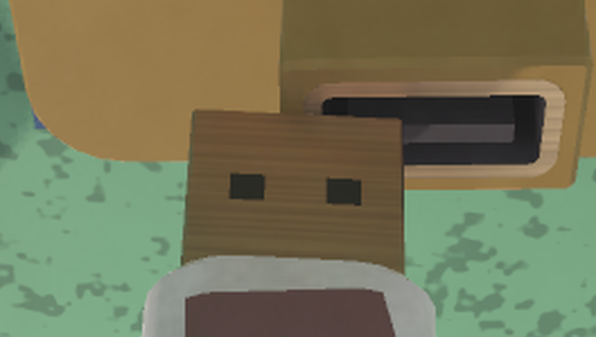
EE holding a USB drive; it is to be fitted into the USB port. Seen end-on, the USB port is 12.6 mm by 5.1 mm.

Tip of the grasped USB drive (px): (295, 137)
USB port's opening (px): (431, 131)
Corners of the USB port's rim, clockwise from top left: (321, 97), (547, 94), (538, 163), (321, 166)
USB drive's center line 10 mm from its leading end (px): (290, 277)
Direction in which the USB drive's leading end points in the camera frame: [0.05, -0.86, 0.51]
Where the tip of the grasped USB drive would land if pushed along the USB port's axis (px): (295, 132)
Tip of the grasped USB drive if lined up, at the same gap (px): (431, 136)
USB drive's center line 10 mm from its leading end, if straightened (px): (291, 261)

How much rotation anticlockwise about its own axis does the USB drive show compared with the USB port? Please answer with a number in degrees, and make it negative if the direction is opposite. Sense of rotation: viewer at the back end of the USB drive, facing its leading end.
-5

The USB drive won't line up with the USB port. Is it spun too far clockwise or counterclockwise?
It's spun 5° too far clockwise.

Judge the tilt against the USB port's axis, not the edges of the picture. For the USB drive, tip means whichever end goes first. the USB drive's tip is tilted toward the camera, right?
yes

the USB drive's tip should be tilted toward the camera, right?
no

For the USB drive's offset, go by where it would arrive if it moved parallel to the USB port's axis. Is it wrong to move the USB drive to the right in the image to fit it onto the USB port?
No

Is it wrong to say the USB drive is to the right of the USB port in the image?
Yes
